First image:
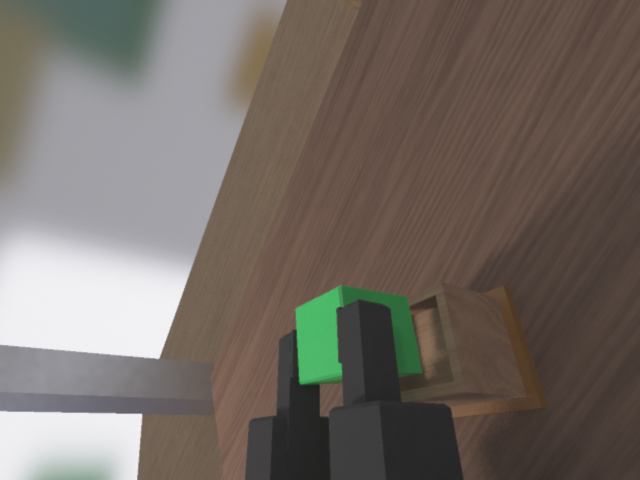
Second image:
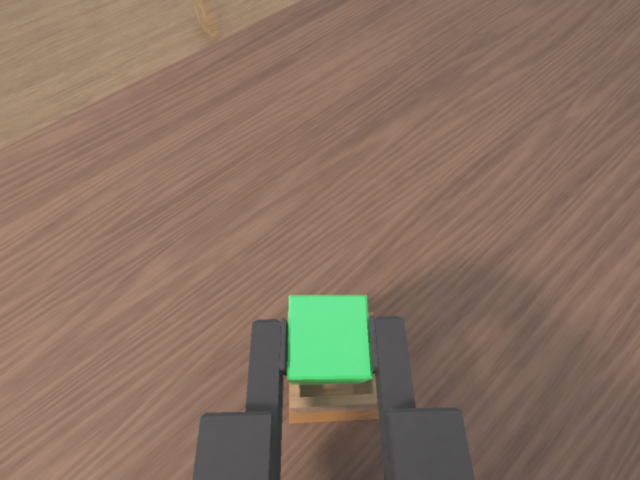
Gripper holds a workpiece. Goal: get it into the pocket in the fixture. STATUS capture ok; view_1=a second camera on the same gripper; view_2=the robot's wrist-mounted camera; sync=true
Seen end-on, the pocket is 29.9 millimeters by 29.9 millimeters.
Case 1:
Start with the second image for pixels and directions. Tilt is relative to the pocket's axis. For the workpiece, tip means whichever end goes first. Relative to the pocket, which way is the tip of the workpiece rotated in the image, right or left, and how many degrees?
Left, 4 degrees

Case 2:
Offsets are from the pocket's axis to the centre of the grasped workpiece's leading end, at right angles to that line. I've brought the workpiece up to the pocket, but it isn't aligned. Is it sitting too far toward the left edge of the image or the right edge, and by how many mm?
The left edge, 4.0 mm

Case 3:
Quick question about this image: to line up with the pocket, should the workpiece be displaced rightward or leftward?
It should be displaced rightward.

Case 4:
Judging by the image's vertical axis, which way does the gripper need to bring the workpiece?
Down

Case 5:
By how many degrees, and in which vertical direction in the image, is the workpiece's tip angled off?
5° up

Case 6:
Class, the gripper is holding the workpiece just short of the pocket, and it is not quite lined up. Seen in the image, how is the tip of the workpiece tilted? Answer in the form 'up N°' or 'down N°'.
up 5°

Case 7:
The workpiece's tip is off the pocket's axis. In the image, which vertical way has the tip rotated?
Up
